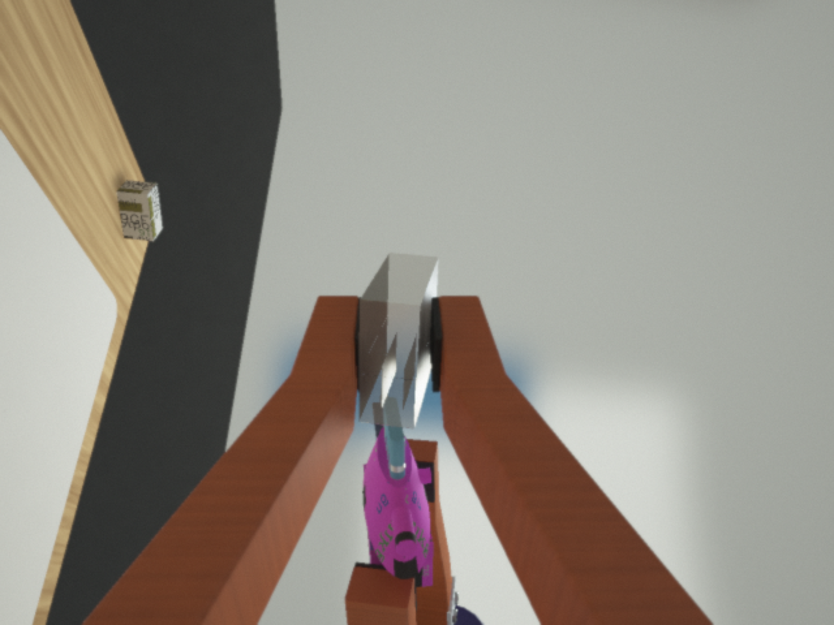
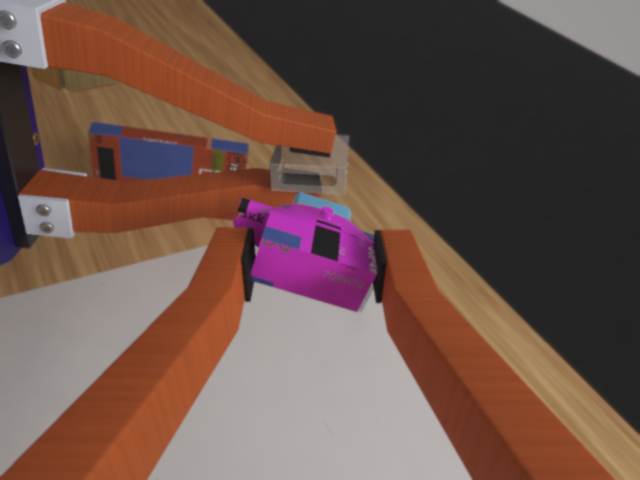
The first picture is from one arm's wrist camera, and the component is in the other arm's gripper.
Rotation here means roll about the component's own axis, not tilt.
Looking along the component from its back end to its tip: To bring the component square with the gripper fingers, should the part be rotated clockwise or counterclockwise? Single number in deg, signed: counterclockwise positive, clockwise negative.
17
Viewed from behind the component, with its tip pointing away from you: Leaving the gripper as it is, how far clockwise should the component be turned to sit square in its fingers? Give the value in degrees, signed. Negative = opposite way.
-17
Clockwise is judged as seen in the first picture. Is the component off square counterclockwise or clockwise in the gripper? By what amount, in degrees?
counterclockwise, 17°
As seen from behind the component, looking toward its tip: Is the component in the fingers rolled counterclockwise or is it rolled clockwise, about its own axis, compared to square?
clockwise
